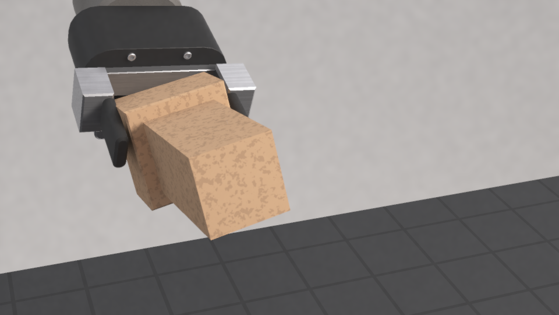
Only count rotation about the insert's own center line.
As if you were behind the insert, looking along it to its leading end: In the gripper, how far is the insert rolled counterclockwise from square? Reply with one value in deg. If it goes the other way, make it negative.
-15

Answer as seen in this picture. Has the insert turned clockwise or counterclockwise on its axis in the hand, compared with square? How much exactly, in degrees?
Counterclockwise, 15°
